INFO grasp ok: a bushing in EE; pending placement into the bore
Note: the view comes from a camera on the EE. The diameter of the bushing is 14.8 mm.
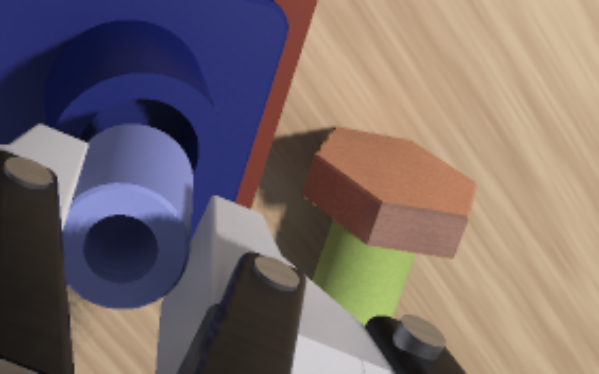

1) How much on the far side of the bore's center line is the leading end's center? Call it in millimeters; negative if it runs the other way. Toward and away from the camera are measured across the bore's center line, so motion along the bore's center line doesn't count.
-1

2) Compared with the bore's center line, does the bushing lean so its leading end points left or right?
Right

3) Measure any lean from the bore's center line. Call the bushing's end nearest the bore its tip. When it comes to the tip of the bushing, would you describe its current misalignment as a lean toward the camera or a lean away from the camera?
Away

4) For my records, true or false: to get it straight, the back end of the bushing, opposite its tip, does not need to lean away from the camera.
False

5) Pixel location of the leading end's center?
[132, 180]

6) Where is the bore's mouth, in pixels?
[137, 155]

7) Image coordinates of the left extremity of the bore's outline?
[76, 169]

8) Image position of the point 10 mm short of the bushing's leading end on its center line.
[126, 218]

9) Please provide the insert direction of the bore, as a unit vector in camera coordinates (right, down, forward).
[-0.17, -0.30, 0.94]

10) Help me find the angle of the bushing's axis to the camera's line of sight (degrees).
25

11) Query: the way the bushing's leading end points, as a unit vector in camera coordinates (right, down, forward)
[0.01, -0.21, 0.98]

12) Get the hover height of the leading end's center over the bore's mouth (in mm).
8

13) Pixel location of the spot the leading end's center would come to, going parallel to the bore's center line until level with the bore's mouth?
[126, 149]

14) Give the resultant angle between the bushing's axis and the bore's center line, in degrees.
11
